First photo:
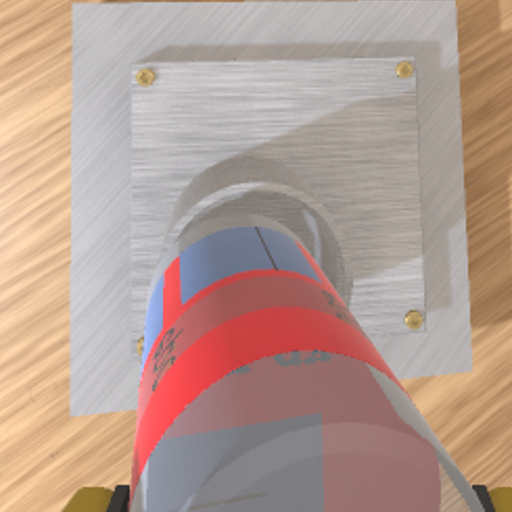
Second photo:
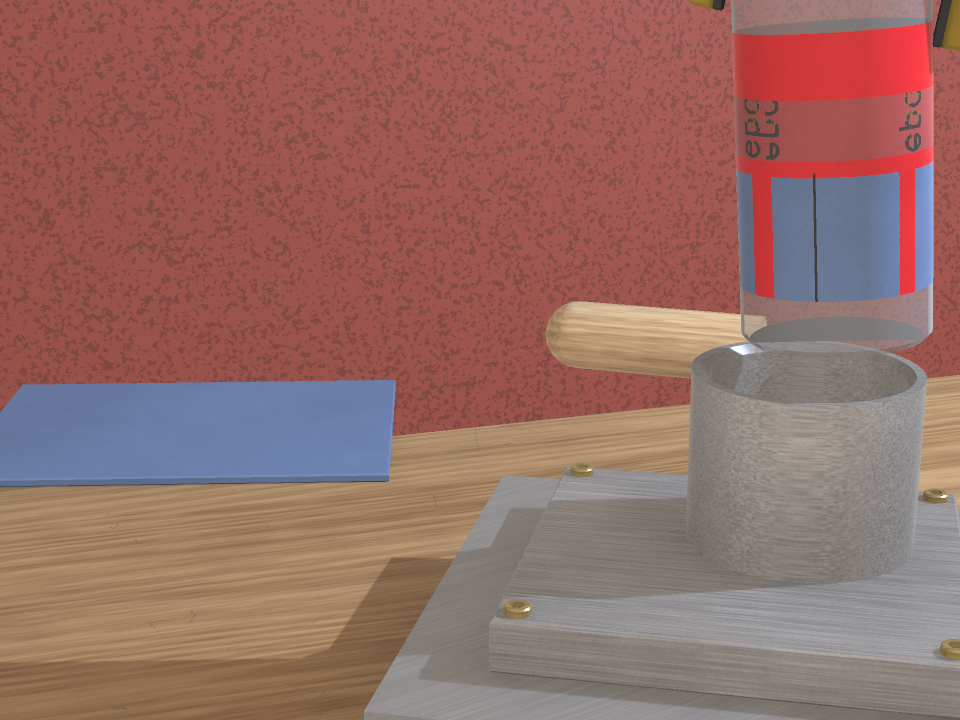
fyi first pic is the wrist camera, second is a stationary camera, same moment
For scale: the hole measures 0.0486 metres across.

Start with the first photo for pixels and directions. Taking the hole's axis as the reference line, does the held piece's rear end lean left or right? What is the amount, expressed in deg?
4° right
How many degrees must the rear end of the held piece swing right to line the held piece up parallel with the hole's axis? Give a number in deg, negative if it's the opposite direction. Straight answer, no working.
-4
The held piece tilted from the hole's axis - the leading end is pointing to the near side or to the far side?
Near side
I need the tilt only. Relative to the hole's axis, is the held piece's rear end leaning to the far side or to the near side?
Far side
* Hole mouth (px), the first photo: [255, 283]
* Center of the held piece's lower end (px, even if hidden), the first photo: [234, 297]
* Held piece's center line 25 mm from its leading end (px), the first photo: [247, 343]
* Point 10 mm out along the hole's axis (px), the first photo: [258, 297]
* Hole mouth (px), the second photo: [807, 370]
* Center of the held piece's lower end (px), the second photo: [836, 336]
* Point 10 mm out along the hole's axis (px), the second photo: [809, 331]
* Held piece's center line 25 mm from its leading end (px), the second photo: [834, 236]
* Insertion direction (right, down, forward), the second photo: [0.00, 0.96, 0.28]
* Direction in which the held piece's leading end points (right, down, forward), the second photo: [0.07, 0.97, 0.25]
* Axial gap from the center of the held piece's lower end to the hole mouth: 9 mm
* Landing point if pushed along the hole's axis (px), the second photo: [833, 371]
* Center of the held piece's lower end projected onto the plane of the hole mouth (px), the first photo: [233, 284]
